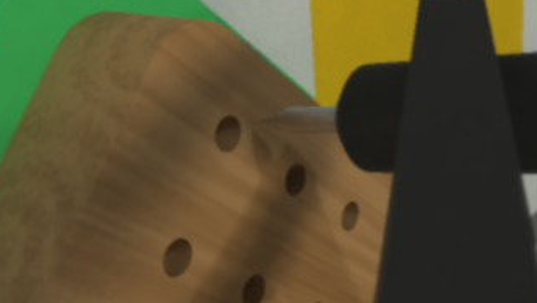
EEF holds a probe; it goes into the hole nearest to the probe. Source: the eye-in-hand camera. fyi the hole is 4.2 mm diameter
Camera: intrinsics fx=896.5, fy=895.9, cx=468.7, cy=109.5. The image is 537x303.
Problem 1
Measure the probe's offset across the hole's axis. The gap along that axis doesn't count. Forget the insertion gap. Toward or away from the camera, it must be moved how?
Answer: Toward the camera
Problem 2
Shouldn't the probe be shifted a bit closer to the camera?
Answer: Yes
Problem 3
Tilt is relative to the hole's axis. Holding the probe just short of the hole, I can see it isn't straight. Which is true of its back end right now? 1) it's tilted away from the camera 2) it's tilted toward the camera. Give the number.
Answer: 2
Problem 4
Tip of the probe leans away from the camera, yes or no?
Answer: Yes
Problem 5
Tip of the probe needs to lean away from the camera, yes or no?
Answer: No
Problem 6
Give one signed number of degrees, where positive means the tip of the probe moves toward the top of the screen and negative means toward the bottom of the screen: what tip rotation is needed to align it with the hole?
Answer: 8
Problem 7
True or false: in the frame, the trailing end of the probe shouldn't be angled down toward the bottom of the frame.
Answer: False
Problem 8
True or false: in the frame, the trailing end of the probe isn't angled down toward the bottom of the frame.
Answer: True
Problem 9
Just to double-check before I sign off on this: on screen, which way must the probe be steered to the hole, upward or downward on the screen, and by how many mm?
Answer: Downward, 2.0 mm
